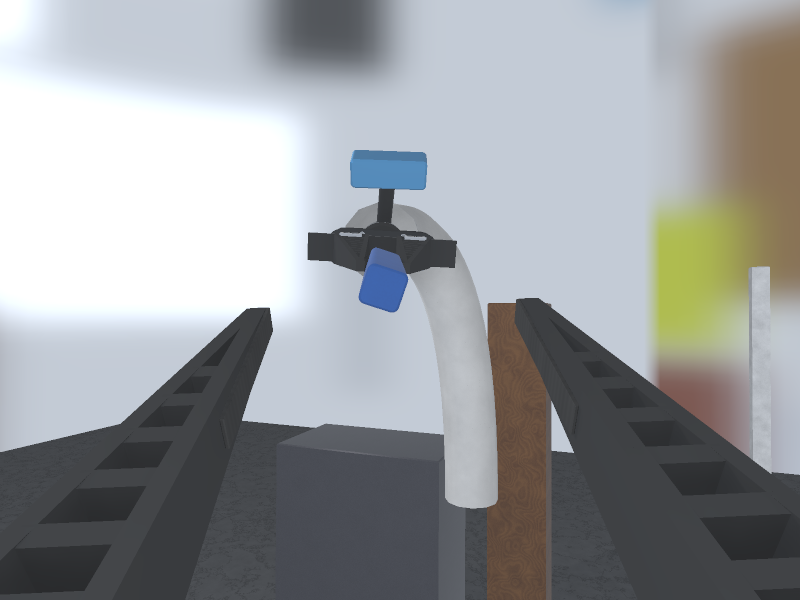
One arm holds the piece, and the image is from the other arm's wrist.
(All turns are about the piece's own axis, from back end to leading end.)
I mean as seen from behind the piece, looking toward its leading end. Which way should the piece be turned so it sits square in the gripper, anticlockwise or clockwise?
clockwise
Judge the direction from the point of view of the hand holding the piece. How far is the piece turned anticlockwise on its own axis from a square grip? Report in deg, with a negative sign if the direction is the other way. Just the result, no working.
+15.5
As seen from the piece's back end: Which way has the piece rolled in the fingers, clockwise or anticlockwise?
anticlockwise
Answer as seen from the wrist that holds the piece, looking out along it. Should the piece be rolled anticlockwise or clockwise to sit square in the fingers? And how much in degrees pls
15.5° clockwise
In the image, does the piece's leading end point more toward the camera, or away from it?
toward
